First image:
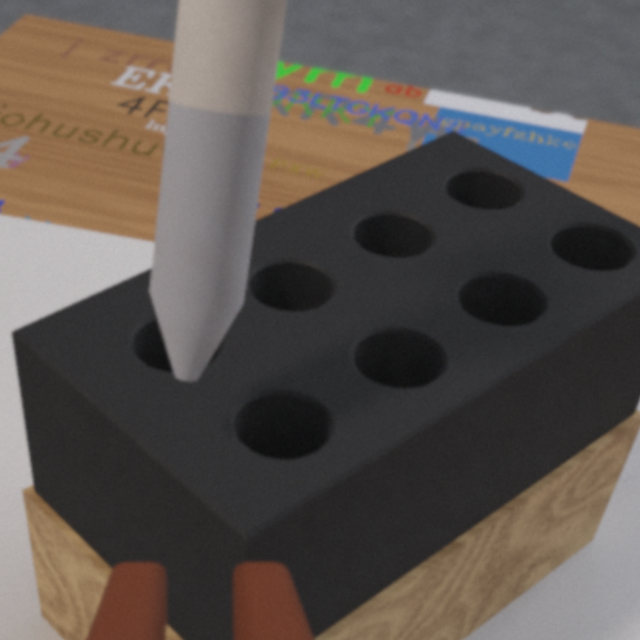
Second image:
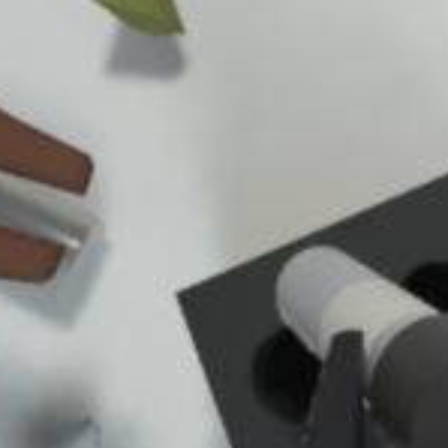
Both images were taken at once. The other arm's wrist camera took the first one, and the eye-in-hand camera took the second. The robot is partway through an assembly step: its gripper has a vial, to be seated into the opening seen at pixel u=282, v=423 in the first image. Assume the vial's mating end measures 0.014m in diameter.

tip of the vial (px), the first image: [186, 377]
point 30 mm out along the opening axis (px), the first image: [296, 266]
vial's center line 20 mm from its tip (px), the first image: [202, 245]
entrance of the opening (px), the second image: [296, 371]
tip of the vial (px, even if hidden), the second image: [300, 275]
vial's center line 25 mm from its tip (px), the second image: [341, 309]
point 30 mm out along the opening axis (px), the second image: [281, 384]
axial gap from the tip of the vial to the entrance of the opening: 12.3 mm
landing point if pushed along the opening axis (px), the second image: [305, 277]
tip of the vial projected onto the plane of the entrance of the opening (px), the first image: [186, 436]

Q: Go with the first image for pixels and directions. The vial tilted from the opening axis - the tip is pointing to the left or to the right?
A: left

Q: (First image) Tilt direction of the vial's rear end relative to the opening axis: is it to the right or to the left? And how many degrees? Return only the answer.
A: right, 5°

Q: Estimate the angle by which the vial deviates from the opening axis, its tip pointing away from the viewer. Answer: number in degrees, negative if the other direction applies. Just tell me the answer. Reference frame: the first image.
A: -21

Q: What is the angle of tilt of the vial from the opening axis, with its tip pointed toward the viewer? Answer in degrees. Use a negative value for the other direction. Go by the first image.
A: 21

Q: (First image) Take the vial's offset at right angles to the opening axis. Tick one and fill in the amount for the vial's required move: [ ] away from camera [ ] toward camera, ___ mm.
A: Away from camera, 4.3 mm

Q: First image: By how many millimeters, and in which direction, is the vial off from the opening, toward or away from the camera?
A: 4.3 mm toward the camera

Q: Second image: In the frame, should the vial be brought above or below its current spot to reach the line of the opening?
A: Below

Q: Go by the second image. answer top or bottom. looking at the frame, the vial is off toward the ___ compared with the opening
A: top
